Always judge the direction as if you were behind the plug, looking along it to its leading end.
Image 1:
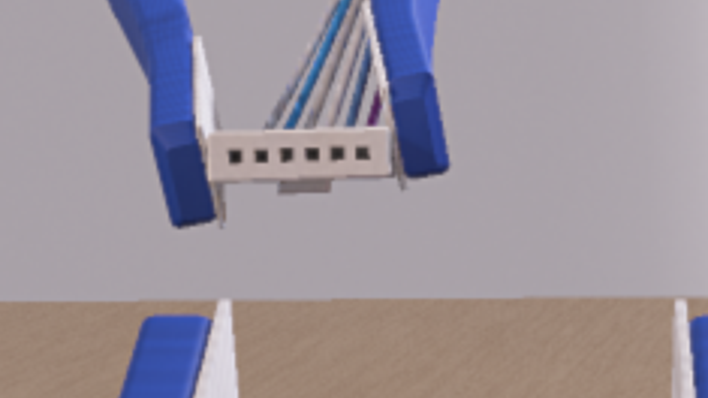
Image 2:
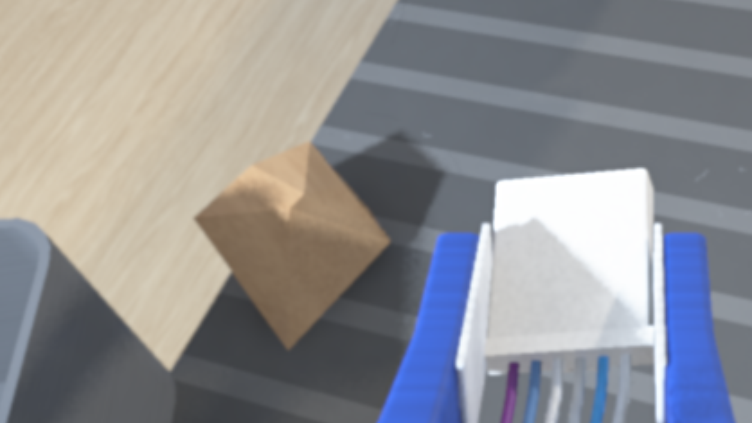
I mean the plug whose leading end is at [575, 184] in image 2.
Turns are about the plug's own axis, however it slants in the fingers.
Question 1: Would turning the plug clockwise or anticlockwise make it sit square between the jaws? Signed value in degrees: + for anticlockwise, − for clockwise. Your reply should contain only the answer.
-10
